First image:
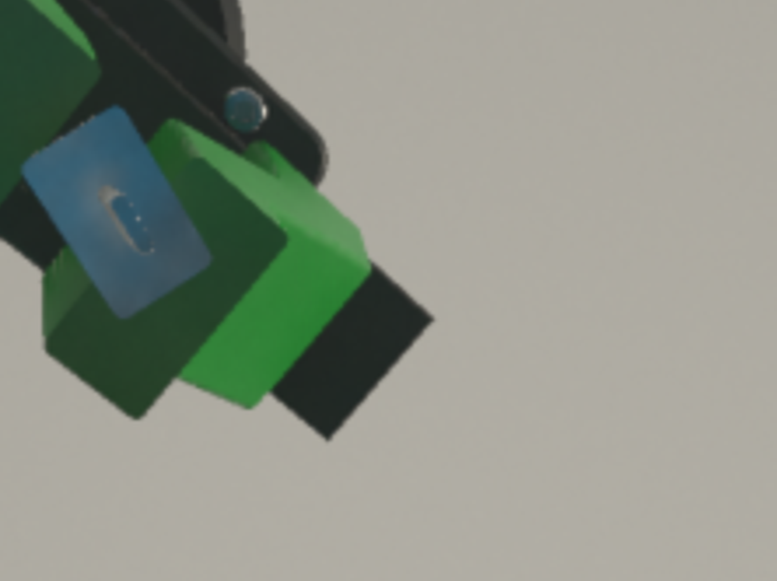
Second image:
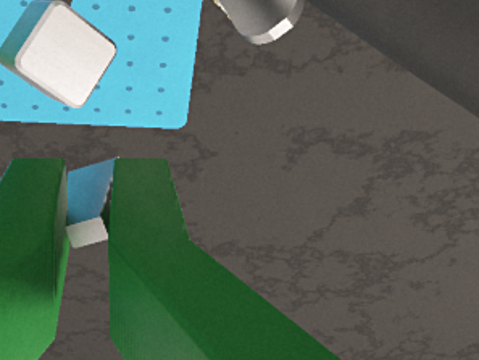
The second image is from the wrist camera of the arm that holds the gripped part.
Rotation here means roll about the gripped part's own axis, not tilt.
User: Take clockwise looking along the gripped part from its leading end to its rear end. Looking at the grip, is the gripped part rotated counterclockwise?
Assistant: No
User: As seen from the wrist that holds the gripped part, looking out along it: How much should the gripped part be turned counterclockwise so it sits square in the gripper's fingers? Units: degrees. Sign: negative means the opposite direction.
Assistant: -19
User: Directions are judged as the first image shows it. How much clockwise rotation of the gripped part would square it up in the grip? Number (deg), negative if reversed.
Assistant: -19
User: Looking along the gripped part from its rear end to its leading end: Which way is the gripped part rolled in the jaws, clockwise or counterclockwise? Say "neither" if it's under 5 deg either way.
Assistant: Counterclockwise
